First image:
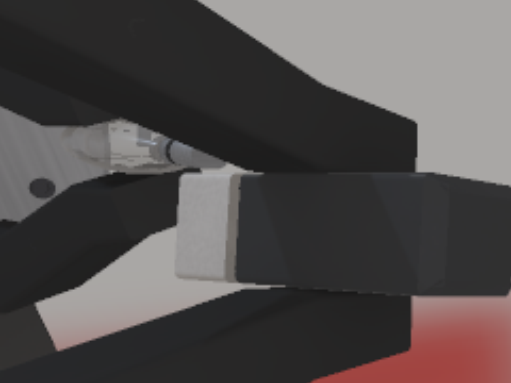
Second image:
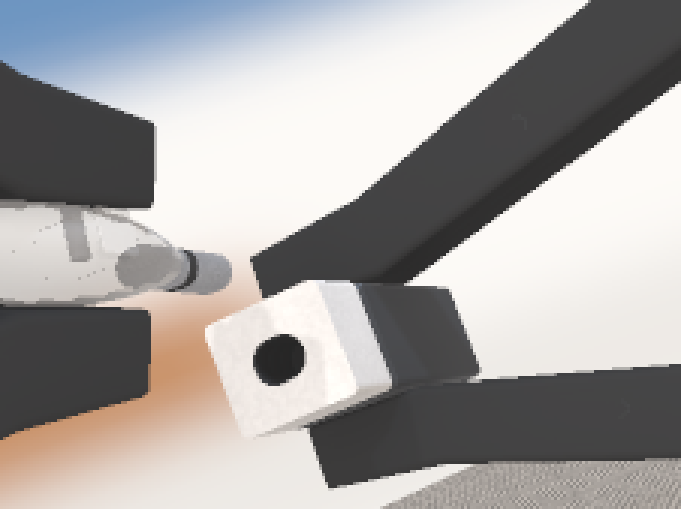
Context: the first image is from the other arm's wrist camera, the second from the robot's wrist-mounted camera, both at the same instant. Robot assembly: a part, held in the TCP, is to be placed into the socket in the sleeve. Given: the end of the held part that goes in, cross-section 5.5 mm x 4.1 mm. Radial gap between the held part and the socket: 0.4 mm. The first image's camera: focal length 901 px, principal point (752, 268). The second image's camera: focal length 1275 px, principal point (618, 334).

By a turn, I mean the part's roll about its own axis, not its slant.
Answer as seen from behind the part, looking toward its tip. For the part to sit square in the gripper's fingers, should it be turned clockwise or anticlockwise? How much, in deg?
Clockwise, 20.3 degrees

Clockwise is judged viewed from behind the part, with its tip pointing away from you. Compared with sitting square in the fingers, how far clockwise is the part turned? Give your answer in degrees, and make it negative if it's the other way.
-20.3
